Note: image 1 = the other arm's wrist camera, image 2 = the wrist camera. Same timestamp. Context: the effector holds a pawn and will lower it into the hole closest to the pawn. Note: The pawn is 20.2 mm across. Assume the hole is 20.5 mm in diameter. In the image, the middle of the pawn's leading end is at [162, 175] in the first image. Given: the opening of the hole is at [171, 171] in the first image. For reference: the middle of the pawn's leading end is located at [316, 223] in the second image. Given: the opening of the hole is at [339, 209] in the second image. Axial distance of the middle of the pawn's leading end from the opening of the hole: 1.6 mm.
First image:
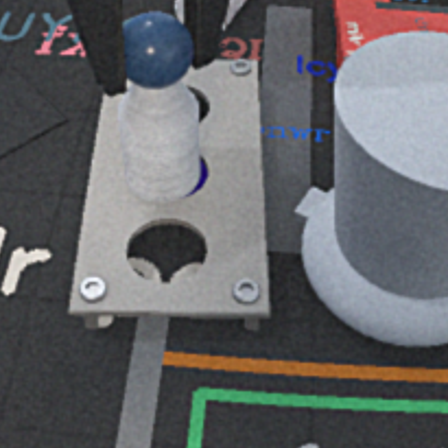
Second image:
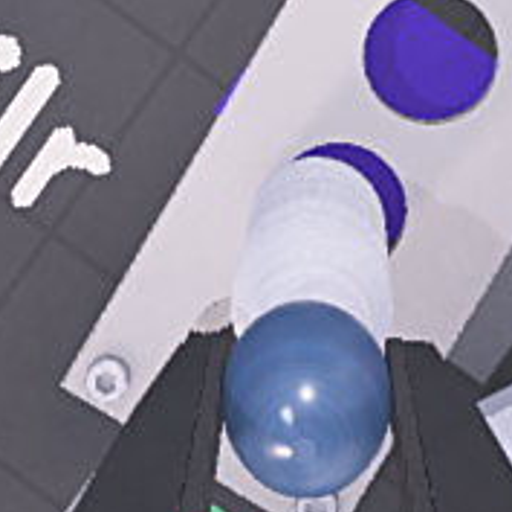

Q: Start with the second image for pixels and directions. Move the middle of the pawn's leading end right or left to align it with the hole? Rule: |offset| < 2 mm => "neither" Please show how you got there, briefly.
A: Leading end at [316, 223], hole at [339, 209]
Gap along the axis ≈ 1.6 mm
Pushed straight in, it lands at [316, 219]
Its miss has a component of 22.3 px left
Scale that way ≈ 6.64 px/mm
Offset = 22.3 / 6.64 = 3.4 mm
Final answer: right
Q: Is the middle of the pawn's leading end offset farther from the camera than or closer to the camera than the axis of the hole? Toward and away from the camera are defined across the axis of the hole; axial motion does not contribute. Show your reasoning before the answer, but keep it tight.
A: The second image: leading end at [316, 223], hole at [339, 209]
The first image: leading end at [162, 175], hole at [171, 171]
Let g be the gap along the axis, d the offset away from the second image's camera, and s the offset to the right in the second image
s ≈ -3.4 mm
In the second image it looks 1.9 mm out along the axis: 0.39 g + 0.92 d + 0.03 s = 1.9
In the first image it looks -0.9 mm out along the axis: 0.69 g - 0.66 d + 0.29 s = -0.9
Solving: g = 1.6 mm, d = 1.5 mm
Final answer: farther
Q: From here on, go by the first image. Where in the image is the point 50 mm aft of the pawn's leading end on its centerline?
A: [153, 22]
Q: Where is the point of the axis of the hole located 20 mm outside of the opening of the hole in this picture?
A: [168, 117]
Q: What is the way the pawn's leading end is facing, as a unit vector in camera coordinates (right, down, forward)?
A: [-0.03, 0.68, 0.74]
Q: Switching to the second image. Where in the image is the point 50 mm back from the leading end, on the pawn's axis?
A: [303, 444]
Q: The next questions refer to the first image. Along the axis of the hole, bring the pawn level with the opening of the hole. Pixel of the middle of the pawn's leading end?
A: [162, 179]
